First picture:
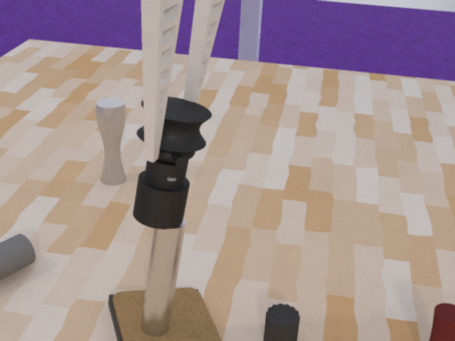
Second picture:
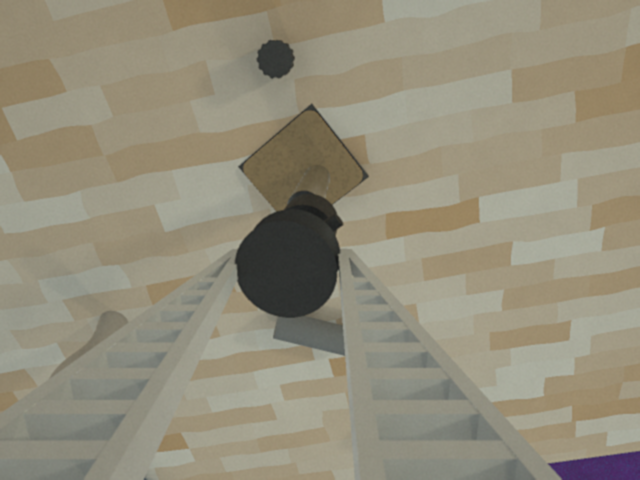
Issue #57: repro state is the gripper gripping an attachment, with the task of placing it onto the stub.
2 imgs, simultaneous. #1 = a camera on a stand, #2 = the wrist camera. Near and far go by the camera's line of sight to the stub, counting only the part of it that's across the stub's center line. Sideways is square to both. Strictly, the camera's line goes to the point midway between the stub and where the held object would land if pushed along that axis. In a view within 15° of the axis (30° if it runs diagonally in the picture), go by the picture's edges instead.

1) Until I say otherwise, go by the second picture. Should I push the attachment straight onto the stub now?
Not yet. Tilt the attachment's tail end 2° to the right, pivoting on its leading end. Shift the attachment 0.46 cm to the left and 0.43 cm nearer to the camera. Then push it straight on.
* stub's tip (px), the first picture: (170, 220)
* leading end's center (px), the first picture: (157, 216)
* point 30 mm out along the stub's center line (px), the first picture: (178, 164)
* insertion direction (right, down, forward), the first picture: [-0.16, 0.89, 0.42]
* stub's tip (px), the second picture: (304, 207)
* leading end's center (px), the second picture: (310, 221)
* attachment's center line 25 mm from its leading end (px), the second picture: (301, 239)
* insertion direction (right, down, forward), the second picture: [0.07, -0.34, 0.94]
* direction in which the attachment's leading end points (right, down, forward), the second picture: [0.11, -0.32, 0.94]
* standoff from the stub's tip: 0.14 cm
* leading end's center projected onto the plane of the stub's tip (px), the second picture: (310, 220)
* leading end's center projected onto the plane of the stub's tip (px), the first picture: (157, 219)

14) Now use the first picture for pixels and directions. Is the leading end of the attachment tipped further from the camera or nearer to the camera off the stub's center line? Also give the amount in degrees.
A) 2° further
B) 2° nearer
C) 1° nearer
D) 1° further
B

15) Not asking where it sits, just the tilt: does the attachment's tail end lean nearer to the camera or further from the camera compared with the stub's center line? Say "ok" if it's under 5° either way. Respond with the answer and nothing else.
ok

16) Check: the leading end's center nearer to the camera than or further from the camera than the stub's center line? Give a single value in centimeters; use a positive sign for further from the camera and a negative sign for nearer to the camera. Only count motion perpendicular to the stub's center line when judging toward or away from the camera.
-0.05
